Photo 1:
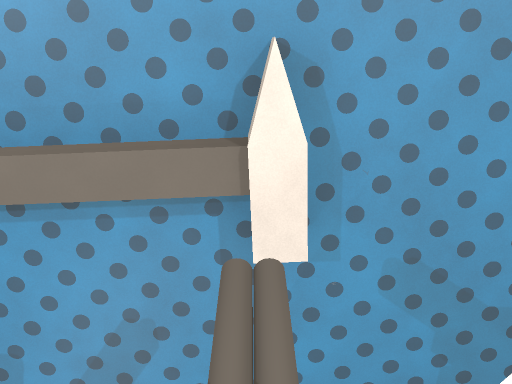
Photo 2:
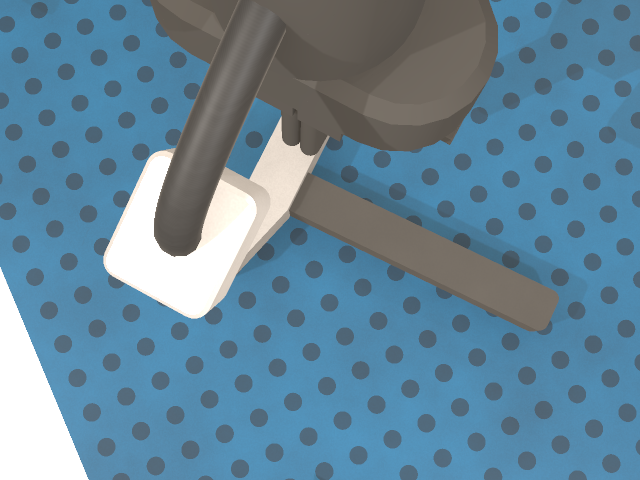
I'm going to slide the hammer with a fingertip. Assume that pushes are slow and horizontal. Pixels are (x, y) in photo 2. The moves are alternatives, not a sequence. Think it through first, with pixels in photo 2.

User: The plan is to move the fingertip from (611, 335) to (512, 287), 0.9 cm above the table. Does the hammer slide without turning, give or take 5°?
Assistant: Center of mass: (293, 184)
Looking along the push, its line passes 0.2 cm right of the center of mass.
That leaves almost no lever to turn it.
Answer: Yes.

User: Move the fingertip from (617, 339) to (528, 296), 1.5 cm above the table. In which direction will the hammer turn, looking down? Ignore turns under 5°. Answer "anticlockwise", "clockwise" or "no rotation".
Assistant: Center of mass: (293, 184)
The line of the push goes through the center of mass.
That leaves almost no lever to turn it.
Answer: no rotation

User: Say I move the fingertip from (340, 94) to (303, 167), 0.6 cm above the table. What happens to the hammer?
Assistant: Center of mass: (293, 184)
The line of the push goes through the center of mass.
That leaves almost no lever to turn it.
Answer: It slides along with almost no turn.
